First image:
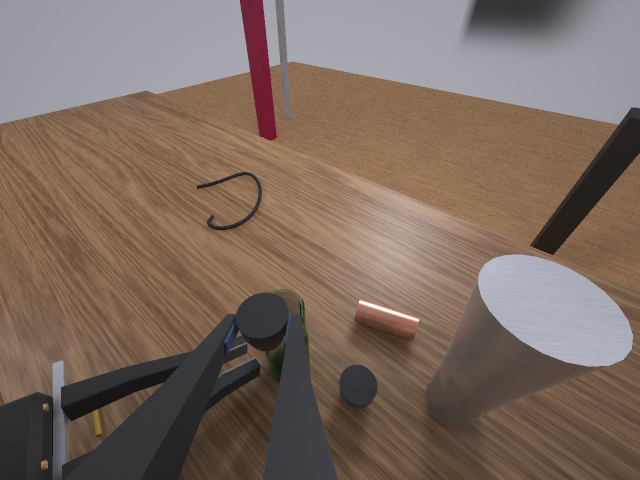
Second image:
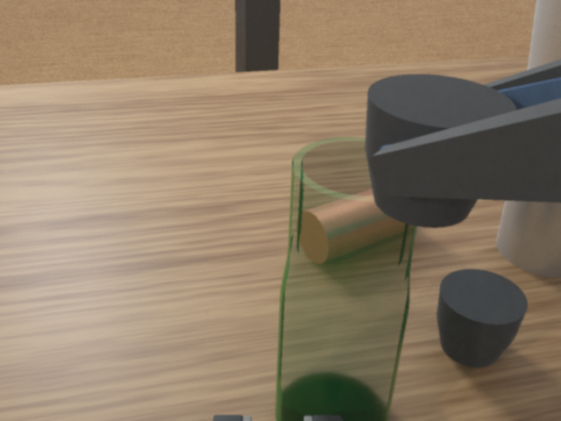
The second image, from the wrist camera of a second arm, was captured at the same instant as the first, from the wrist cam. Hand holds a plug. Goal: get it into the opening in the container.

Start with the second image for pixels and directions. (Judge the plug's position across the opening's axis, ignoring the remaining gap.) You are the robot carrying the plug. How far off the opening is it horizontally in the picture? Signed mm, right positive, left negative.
+15.7 mm
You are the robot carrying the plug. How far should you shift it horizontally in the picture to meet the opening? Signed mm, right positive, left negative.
-15.7 mm
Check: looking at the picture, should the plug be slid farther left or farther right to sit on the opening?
Farther left
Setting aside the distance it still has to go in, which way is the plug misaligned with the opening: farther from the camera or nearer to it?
Nearer
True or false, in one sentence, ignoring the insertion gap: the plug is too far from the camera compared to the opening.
False, it is not too far from the camera.
